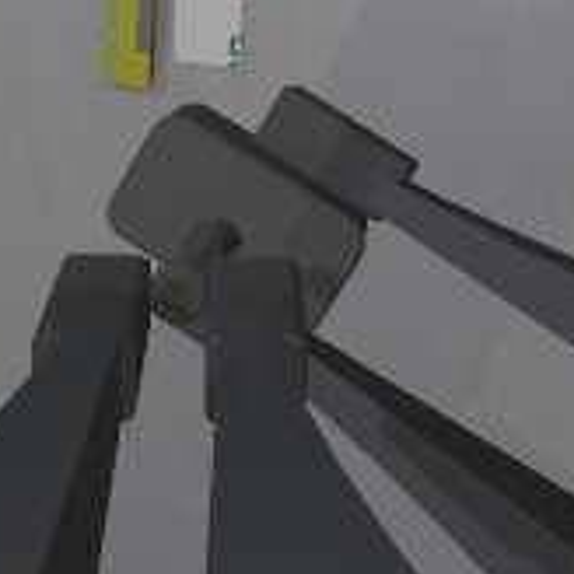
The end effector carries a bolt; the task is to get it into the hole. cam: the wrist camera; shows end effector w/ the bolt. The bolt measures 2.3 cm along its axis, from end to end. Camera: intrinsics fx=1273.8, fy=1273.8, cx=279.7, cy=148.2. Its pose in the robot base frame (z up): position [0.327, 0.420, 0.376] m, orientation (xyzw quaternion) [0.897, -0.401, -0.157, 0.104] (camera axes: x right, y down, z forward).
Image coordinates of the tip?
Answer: (208, 234)

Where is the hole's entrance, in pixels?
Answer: (220, 239)

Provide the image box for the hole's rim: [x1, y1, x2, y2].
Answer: [200, 219, 241, 259]

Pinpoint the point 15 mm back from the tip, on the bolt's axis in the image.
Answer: (189, 272)

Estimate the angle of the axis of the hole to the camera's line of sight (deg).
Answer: 14

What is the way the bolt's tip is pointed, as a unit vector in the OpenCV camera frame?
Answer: [0.08, -0.20, 0.98]

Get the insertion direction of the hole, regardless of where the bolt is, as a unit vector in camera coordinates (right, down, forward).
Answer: [0.08, -0.14, 0.99]

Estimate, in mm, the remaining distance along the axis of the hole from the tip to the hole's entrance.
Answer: Hard to tell when looking along the axis: probably 2 to 19 mm. A side view would help.

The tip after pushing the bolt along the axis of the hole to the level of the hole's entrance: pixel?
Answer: (220, 215)

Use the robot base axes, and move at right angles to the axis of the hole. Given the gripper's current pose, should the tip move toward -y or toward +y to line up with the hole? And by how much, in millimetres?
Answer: 2.0 mm -y

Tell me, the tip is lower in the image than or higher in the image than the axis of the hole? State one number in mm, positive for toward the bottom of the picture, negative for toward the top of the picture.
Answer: -3.1

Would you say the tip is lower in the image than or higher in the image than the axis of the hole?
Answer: Higher

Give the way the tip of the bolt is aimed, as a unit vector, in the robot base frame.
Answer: [-0.17, 0.01, -0.99]

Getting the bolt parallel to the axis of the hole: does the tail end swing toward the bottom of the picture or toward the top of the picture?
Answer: Up

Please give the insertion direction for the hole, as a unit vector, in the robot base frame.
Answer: [-0.22, -0.02, -0.98]

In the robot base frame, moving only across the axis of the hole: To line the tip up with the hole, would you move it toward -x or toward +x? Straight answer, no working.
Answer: -x
